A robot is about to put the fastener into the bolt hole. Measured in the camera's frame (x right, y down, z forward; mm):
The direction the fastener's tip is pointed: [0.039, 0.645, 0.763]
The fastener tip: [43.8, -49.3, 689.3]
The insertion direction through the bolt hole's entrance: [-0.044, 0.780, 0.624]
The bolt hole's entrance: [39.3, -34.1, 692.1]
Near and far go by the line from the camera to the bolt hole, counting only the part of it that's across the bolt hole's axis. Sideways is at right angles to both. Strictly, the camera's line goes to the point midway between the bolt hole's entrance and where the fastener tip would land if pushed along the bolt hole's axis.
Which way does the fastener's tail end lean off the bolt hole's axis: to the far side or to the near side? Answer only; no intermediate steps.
Near side

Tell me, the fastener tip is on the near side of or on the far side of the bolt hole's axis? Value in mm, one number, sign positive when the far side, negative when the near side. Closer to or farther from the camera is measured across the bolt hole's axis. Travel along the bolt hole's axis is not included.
7.7

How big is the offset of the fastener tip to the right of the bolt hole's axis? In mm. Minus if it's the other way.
3.2

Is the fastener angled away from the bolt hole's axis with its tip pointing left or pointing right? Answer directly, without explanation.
Right
